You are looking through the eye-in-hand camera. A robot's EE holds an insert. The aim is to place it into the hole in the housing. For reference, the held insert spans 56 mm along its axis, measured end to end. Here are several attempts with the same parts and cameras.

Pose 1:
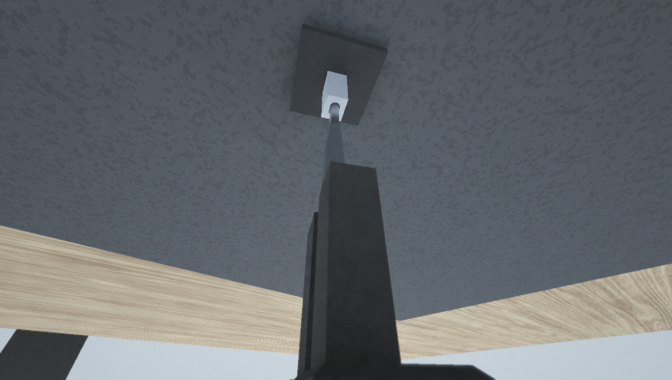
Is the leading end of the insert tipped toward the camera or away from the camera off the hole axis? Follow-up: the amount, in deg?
toward, 0.1 deg

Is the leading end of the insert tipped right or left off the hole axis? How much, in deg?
right, 0.3 deg

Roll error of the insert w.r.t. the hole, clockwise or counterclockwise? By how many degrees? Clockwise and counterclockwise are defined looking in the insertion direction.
0.0 deg

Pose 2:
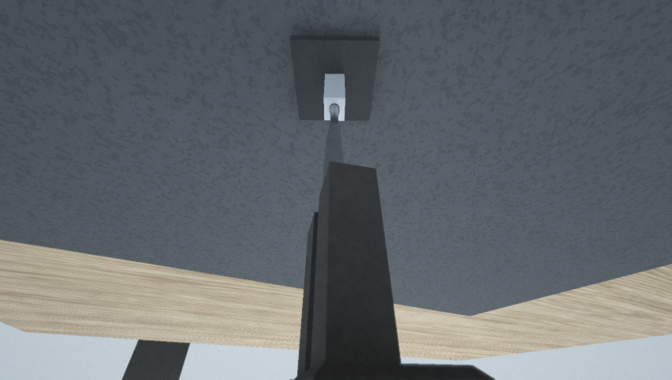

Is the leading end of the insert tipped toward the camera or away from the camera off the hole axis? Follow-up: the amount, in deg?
toward, 0.2 deg

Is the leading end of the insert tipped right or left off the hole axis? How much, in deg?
0.0 deg

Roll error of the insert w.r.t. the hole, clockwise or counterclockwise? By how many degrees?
0.0 deg

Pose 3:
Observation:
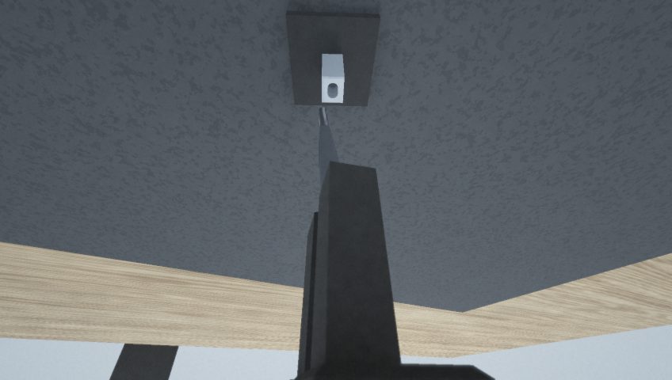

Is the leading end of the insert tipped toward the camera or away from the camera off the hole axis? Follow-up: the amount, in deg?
away, 1.1 deg

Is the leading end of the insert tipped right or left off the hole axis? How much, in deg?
left, 4.7 deg

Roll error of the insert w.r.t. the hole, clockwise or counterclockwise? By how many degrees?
clockwise, 0.8 deg

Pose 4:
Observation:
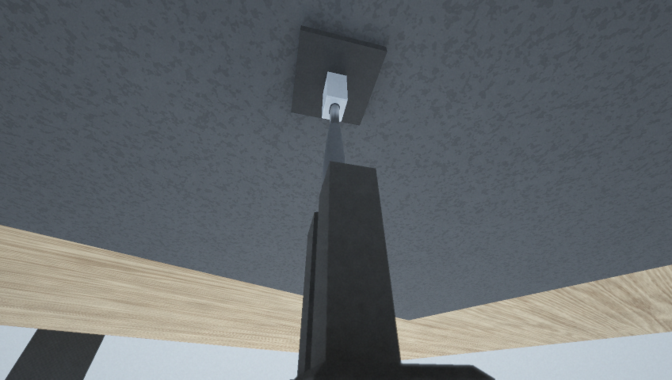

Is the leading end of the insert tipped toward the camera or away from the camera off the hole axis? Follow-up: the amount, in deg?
0.0 deg

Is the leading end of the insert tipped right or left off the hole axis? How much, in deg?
0.0 deg

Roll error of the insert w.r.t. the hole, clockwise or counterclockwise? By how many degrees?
0.0 deg

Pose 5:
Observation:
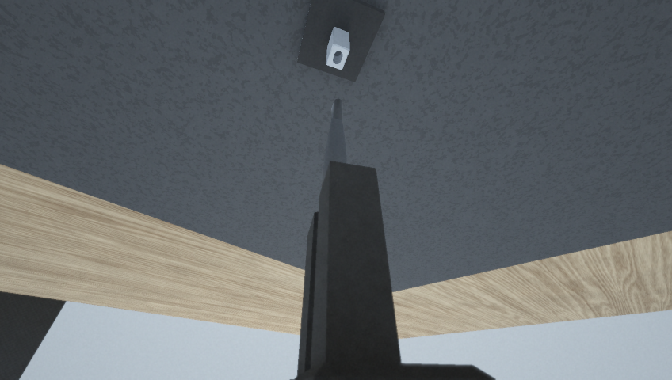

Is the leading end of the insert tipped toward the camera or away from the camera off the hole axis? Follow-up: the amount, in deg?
toward, 1.7 deg

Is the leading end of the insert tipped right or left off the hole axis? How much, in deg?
right, 0.7 deg

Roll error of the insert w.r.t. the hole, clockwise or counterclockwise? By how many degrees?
clockwise, 1.2 deg

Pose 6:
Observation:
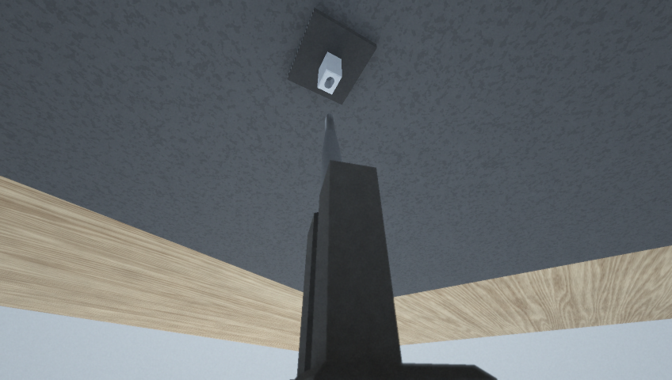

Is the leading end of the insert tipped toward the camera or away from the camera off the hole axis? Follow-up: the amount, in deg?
away, 5.1 deg

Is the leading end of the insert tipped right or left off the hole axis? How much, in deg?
left, 2.4 deg

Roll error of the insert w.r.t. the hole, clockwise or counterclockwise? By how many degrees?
counterclockwise, 11.3 deg

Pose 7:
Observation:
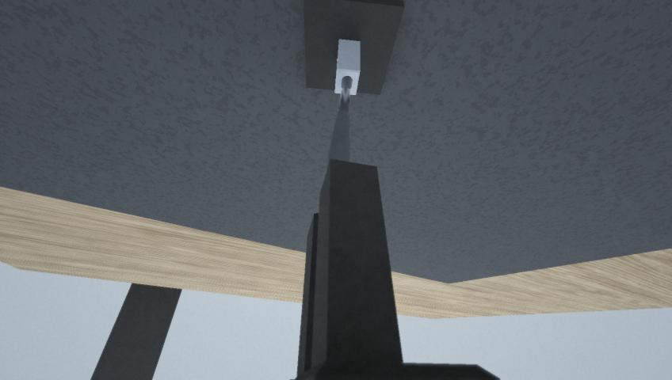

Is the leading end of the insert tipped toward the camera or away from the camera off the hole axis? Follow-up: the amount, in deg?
toward, 0.5 deg

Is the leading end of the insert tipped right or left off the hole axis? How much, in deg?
right, 2.0 deg

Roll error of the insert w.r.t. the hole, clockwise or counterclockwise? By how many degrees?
clockwise, 8.4 deg

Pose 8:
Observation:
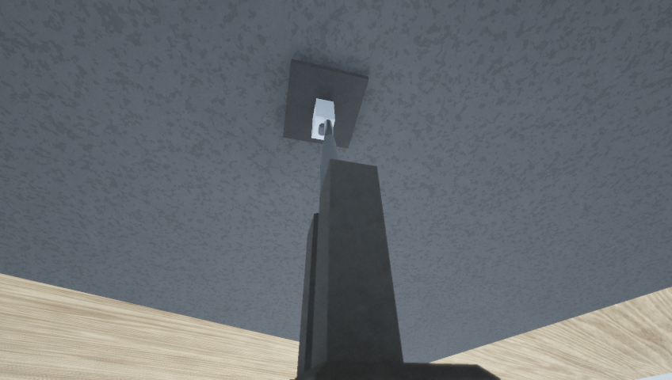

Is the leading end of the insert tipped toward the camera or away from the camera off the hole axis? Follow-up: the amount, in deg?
toward, 1.5 deg

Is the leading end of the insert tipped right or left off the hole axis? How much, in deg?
left, 0.6 deg

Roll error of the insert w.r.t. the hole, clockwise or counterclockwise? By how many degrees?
counterclockwise, 27.8 deg
